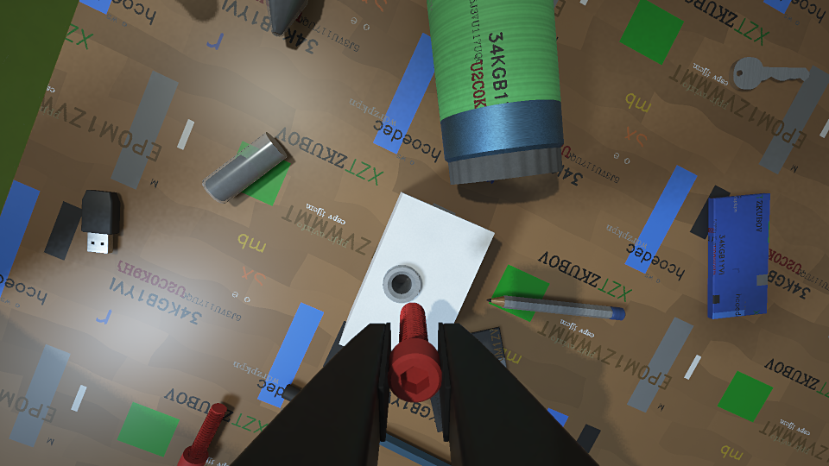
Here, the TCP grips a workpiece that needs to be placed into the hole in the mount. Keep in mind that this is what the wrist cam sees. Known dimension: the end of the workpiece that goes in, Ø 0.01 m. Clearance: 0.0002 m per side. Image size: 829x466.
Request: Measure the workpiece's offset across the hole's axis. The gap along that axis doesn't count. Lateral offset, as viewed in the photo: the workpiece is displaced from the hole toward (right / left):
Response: Right
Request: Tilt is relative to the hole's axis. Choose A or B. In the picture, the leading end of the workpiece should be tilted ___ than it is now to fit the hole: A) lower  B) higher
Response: A
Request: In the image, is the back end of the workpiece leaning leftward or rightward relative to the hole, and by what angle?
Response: Leftward, 2°
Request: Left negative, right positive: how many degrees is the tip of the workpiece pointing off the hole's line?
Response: 2°
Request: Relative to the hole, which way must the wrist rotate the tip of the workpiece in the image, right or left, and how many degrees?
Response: Left, 2 degrees
